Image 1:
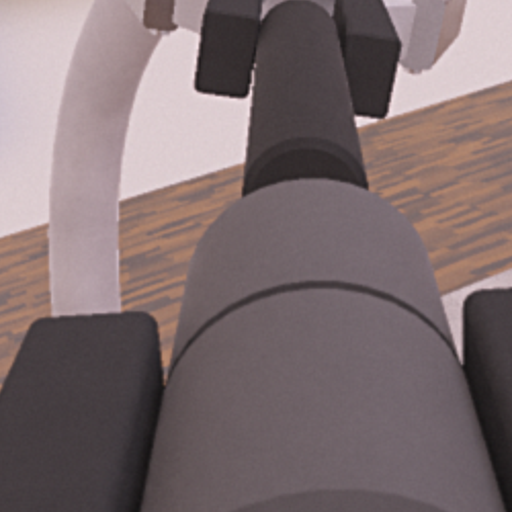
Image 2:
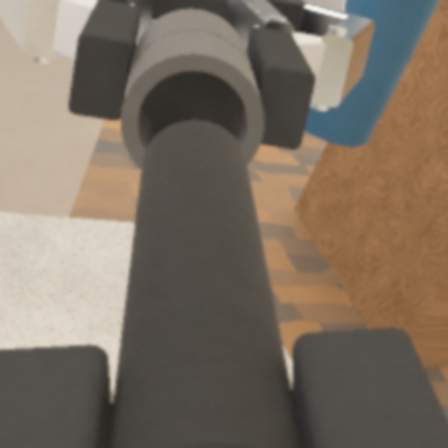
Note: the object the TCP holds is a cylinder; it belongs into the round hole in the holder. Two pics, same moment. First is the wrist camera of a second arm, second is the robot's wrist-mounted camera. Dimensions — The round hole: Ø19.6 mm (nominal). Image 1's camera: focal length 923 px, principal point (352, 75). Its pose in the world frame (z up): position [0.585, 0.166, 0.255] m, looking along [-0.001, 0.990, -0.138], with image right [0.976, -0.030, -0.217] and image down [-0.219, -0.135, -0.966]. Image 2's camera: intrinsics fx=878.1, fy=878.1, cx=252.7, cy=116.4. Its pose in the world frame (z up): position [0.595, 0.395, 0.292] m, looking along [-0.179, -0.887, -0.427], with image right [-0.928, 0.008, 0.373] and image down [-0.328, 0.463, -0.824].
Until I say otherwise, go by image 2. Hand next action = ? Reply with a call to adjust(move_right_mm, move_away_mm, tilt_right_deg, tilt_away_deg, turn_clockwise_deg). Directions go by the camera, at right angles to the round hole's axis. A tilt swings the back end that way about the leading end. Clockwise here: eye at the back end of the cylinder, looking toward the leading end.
adjust(0.0, 0.0, 0, 0, 0)

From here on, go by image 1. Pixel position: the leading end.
(305, 199)

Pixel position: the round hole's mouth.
(310, 292)

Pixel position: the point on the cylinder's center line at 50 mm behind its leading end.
(299, 75)

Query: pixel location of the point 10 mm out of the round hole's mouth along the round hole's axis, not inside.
(308, 245)

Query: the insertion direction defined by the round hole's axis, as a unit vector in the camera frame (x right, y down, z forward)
[0.07, 0.31, -0.95]

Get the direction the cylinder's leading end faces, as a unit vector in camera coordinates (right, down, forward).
[0.07, 0.31, -0.95]

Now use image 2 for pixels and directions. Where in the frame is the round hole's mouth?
(192, 123)

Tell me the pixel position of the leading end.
(194, 167)

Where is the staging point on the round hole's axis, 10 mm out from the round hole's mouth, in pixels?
(193, 142)

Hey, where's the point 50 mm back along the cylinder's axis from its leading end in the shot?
(201, 346)

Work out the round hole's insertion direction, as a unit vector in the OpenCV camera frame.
[-0.08, -0.30, 0.95]

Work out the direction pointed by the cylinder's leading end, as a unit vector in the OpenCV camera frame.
[-0.08, -0.30, 0.95]

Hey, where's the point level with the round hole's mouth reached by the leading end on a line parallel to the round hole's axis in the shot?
(192, 123)

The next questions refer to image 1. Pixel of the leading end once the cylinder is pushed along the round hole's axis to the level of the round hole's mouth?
(310, 292)
